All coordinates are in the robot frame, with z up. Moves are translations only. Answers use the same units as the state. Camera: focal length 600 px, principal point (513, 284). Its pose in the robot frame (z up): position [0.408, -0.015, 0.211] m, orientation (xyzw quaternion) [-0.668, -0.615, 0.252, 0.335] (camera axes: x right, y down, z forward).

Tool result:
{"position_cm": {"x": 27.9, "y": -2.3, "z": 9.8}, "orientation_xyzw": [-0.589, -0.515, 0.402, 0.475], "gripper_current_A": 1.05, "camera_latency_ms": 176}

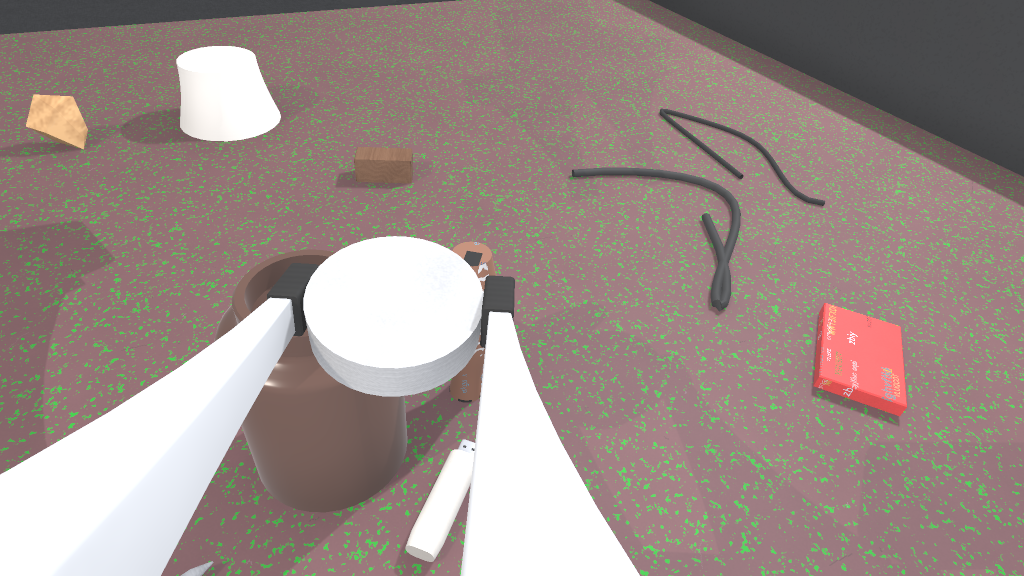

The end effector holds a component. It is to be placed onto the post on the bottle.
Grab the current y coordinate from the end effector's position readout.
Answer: -2.3
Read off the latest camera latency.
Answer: 176 ms
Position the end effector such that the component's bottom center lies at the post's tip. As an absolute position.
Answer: {"x": 25.1, "y": -5.3, "z": 8.8}
